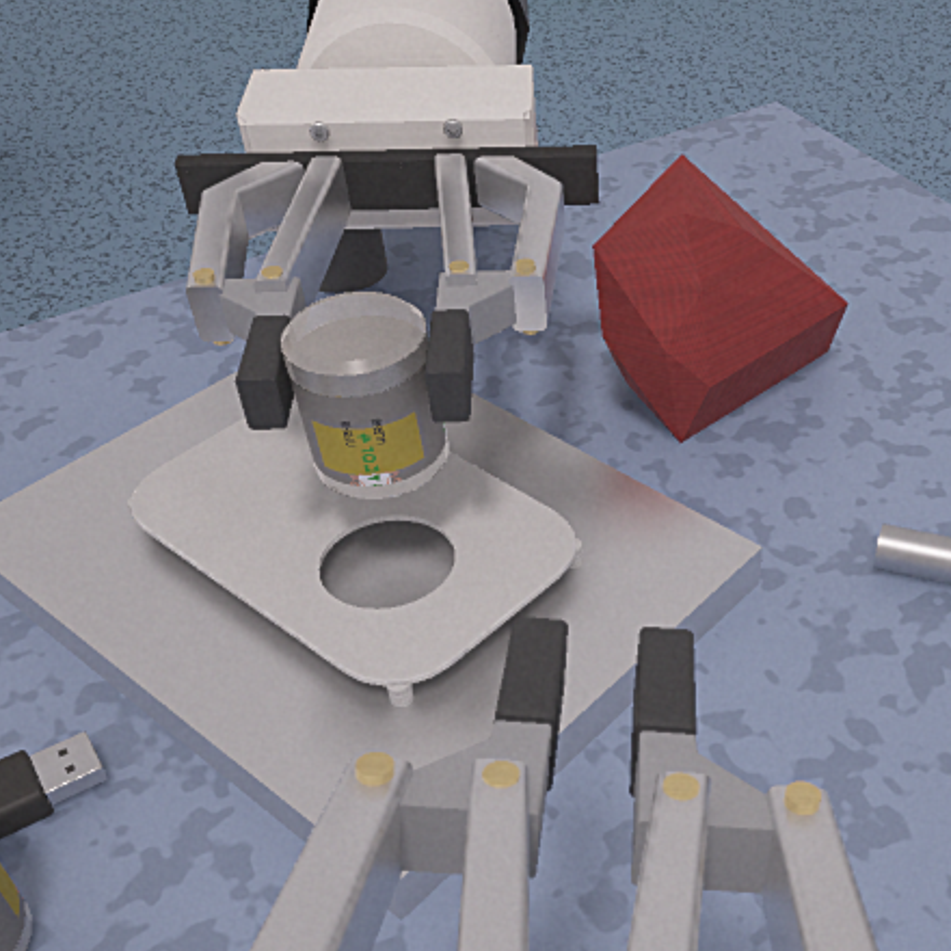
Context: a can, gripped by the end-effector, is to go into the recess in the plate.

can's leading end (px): [384, 461]
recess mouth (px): [387, 560]
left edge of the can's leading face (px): [326, 472]
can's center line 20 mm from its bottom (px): [367, 391]
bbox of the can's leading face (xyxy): [326, 426, 440, 499]
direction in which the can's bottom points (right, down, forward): [0.01, 0.71, 0.70]
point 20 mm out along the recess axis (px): [373, 496]
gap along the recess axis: 19 mm
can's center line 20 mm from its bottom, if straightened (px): [370, 391]
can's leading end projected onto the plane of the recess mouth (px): [396, 523]
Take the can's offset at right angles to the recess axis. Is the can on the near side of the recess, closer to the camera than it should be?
No
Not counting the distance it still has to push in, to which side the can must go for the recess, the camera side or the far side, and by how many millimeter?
To the camera side, 12 mm.
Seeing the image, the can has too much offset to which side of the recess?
The right
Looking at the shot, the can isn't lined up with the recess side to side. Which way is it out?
Right
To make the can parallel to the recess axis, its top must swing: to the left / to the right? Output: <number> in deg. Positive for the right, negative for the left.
1
